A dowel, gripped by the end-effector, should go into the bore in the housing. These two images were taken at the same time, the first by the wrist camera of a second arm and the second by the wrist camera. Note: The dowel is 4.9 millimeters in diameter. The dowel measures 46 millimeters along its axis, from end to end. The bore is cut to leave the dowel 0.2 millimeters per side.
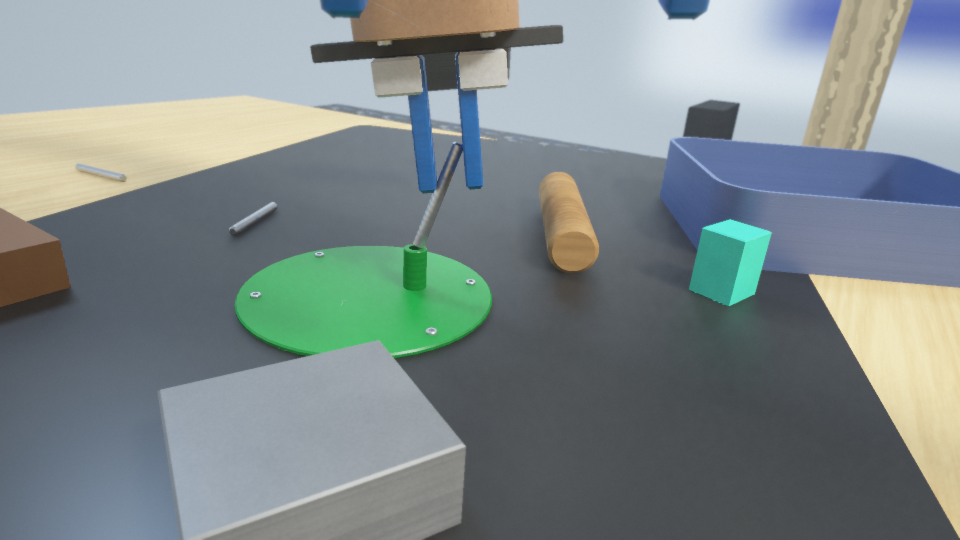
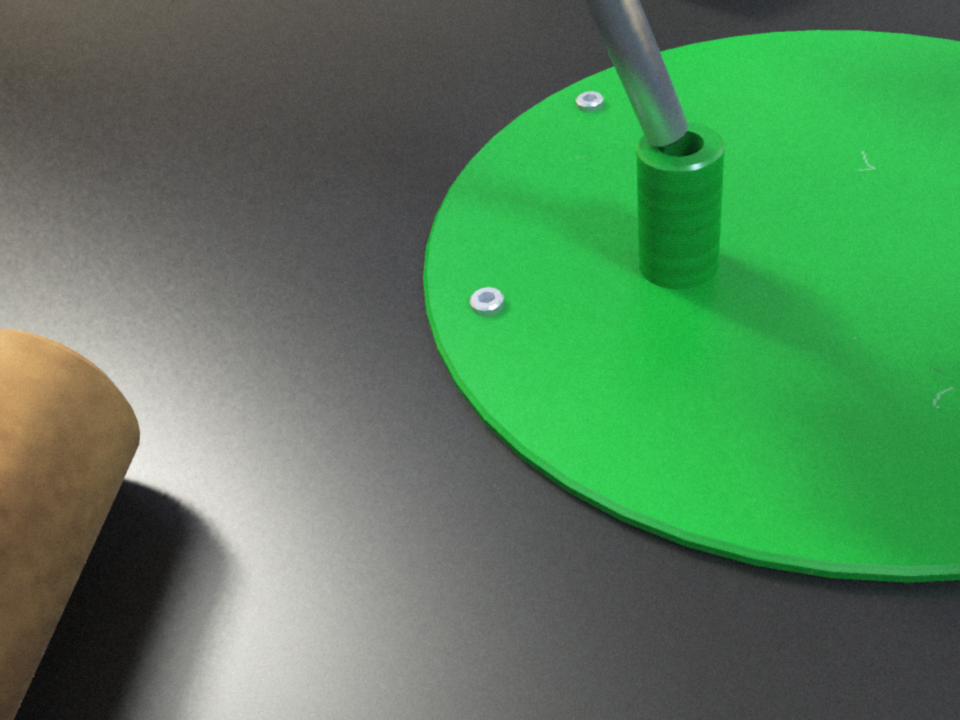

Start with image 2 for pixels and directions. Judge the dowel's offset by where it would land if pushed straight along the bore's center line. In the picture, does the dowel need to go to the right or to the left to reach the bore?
It needs to go to the right.
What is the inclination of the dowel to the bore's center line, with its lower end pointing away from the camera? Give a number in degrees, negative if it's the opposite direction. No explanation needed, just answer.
3
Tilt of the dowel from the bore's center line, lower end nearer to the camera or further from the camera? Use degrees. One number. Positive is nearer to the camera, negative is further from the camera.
-3
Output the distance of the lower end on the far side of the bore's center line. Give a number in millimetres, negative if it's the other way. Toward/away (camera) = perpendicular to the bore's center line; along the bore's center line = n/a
0.3
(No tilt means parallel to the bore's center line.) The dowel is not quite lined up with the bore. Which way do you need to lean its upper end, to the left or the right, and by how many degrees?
To the right, 19°
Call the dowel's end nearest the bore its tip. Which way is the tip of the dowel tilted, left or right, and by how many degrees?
Right, 19 degrees
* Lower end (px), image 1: (417, 246)
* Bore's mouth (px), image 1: (415, 247)
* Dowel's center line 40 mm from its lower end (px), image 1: (453, 157)
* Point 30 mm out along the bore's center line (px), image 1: (416, 176)
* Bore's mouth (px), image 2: (680, 143)
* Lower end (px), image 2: (669, 136)
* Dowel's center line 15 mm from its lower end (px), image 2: (622, 24)
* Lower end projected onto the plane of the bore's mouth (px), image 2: (669, 142)
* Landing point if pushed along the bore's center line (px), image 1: (417, 248)
